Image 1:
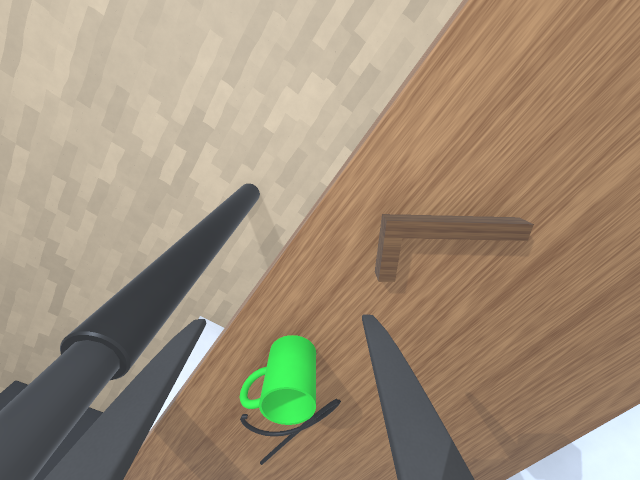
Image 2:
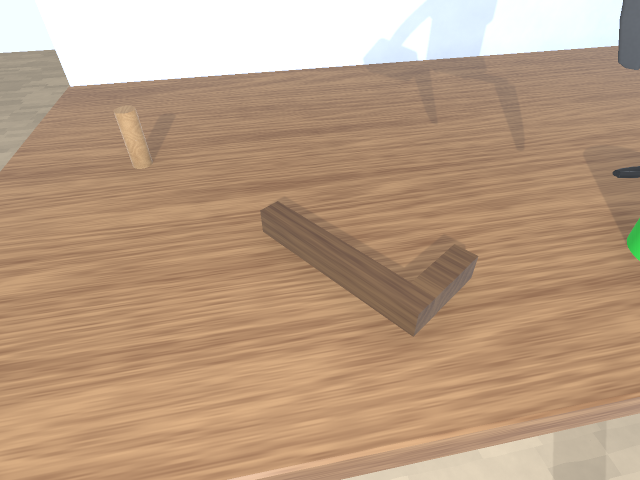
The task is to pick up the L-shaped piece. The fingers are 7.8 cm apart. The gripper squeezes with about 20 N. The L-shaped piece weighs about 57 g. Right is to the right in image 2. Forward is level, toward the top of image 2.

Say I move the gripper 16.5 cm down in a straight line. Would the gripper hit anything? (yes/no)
no
